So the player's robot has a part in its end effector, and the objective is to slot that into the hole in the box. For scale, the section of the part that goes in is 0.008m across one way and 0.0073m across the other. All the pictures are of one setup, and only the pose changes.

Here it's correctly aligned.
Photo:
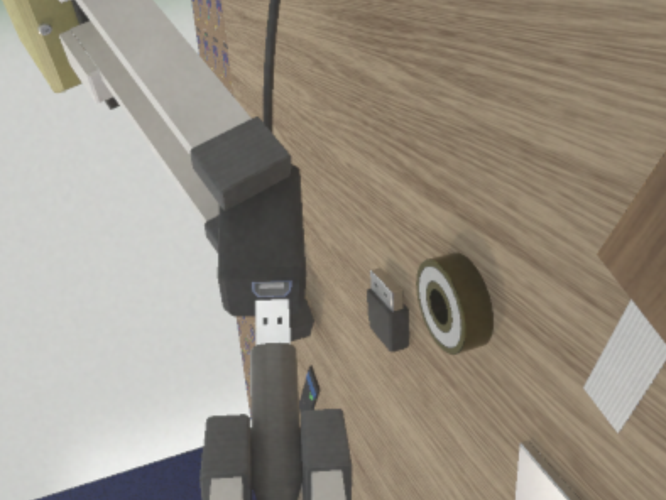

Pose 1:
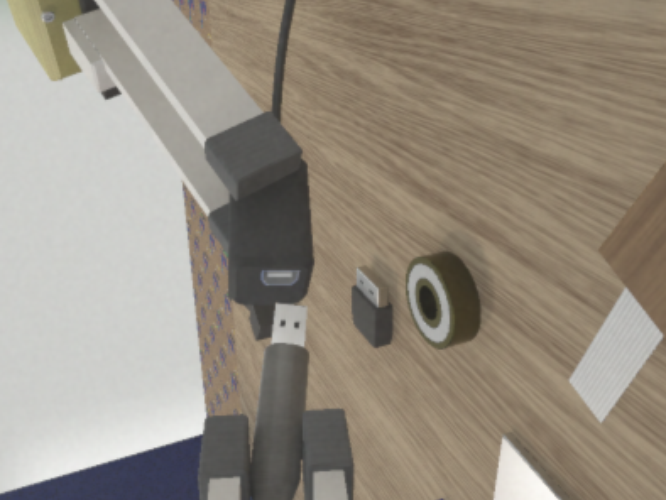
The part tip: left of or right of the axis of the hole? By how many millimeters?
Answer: 2.4 mm right
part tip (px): (290, 311)
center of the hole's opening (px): (279, 277)
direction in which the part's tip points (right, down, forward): [0.05, -0.75, 0.66]
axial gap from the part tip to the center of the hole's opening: 9.4 mm

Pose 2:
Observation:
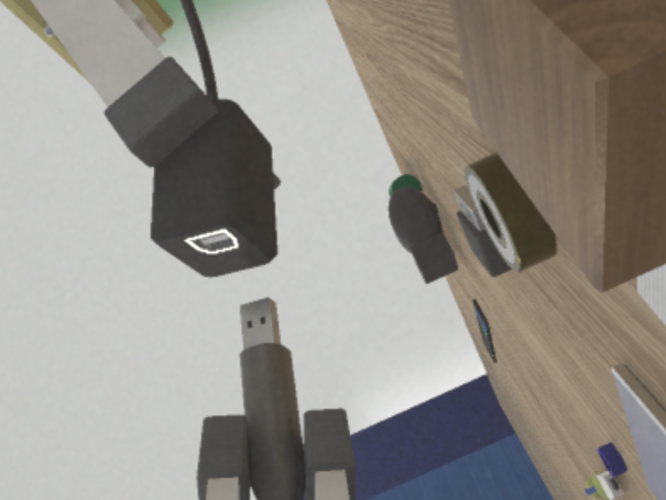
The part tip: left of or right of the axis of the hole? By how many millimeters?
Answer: 10.4 mm right
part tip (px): (260, 305)
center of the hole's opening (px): (214, 242)
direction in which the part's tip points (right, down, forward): [-0.15, -0.83, 0.53]
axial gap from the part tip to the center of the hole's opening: 7.3 mm

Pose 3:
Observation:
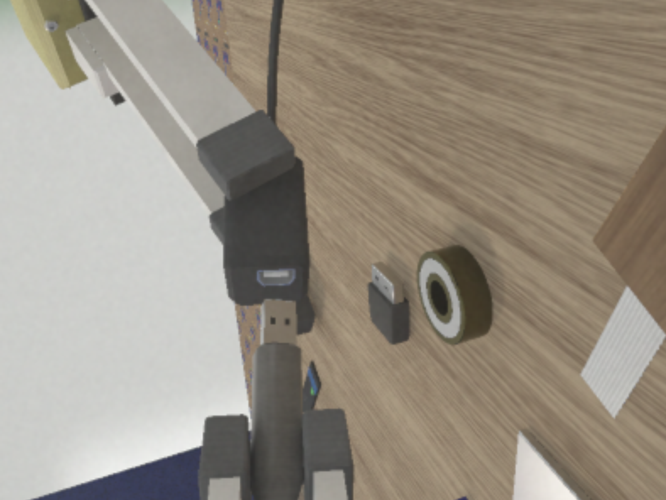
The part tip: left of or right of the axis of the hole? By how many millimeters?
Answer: 0.1 mm right
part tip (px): (277, 305)
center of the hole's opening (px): (276, 277)
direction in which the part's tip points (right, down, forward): [-0.04, -0.82, 0.57]
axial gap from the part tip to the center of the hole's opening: 8.6 mm

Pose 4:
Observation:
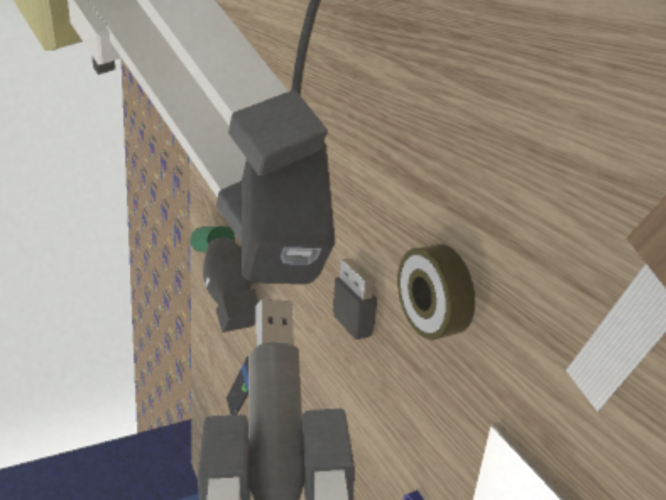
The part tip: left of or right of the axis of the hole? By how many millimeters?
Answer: 7.6 mm left
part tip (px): (272, 305)
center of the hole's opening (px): (299, 256)
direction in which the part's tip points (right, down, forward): [-0.07, -0.83, 0.56]
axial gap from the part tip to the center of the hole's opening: 13.6 mm

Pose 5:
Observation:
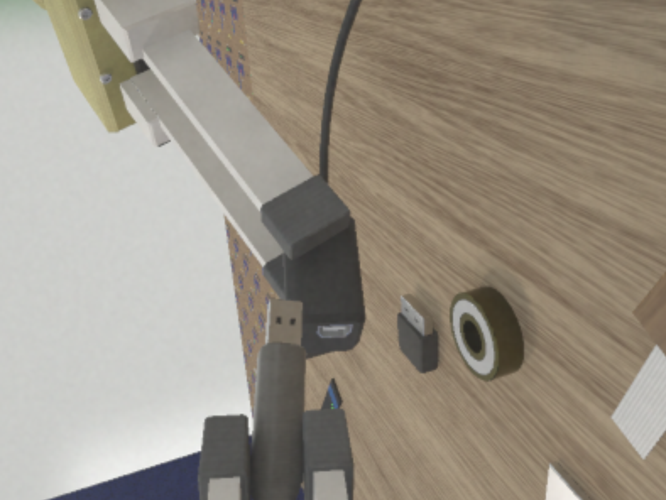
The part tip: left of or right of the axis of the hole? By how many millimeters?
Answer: 13.1 mm left
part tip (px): (283, 305)
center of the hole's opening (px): (334, 331)
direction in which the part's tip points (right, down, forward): [0.01, -0.82, 0.57]
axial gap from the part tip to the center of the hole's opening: 1.7 mm
